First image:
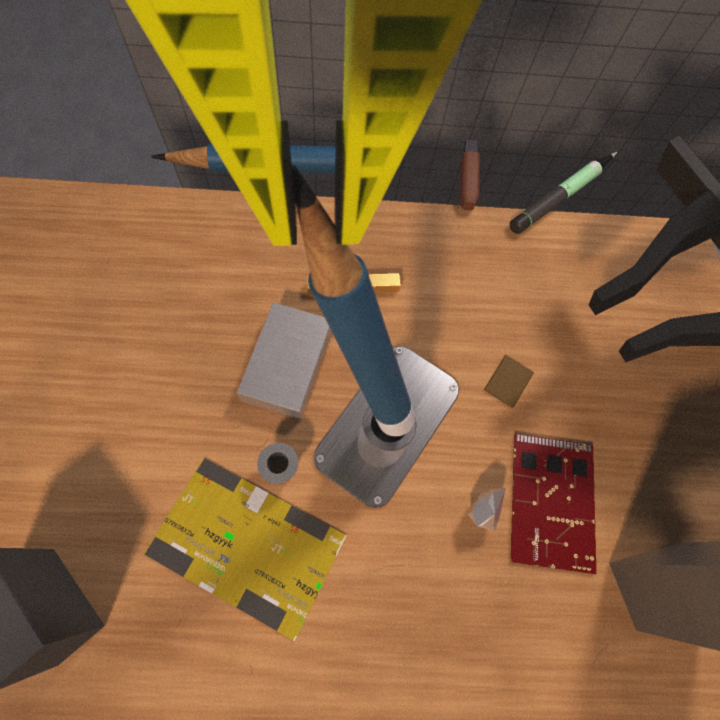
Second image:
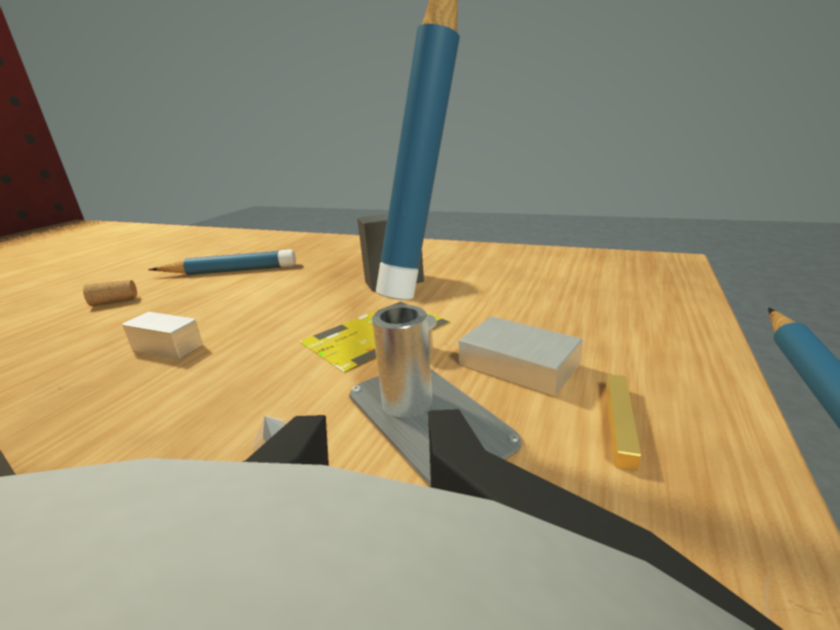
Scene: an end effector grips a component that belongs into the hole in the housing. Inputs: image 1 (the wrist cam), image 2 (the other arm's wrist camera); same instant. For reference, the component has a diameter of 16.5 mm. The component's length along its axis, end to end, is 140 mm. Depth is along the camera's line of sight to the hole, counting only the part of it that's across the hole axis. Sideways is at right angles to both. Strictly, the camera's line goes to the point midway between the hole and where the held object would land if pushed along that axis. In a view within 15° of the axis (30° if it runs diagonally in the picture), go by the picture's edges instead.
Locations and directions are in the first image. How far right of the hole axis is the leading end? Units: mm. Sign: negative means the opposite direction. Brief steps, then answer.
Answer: Leading end at (396, 419), hole at (389, 423)
Gap along the axis ≈ 10.2 mm
Pushed straight in, it lands at (394, 424)
Its miss has a component of 4.5 px right
Scale that way ≈ 2.19 px/mm
Offset = 4.5 / 2.19 = 2.1 mm
Answer: 2.1
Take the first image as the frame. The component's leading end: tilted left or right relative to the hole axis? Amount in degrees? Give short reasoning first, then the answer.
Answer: Leading end at (396, 419)
50 mm back along its center line: (374, 366)
If it were straight, that would be at (414, 384)
The difference has a component of 43.5 px left
At about 2.82 px/mm, that's 43.5 / 2.82 = 15.4 mm
Its top leans asin(15.4 / 50) = 18° that way, so its leading end points right
Answer: Right, 18°
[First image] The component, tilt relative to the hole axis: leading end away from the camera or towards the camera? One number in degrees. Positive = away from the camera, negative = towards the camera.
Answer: -1
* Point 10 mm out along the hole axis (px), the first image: (392, 418)
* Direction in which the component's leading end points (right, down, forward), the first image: [0.22, 0.48, 0.85]
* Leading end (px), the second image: (394, 296)
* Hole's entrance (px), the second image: (399, 315)
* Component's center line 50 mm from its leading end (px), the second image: (414, 177)
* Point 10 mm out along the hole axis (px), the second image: (397, 294)
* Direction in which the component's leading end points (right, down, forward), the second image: [-0.18, 0.96, 0.23]
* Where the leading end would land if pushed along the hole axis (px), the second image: (396, 317)
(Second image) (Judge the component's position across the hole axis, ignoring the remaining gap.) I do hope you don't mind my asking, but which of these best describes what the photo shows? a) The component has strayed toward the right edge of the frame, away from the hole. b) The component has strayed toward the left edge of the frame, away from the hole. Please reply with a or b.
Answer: b
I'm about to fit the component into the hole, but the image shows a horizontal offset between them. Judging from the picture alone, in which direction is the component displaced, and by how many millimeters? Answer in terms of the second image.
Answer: Left, 1.3 mm.
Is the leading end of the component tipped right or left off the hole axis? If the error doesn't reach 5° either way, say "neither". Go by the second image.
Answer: Left
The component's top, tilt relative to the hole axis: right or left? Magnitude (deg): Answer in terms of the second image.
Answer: Right, 15°
